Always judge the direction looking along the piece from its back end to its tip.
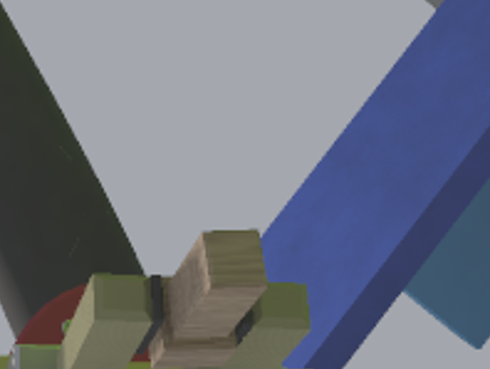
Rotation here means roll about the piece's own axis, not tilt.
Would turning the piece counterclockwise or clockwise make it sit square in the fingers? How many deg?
Counterclockwise, 5°
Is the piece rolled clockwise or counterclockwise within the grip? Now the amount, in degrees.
Clockwise, 5°
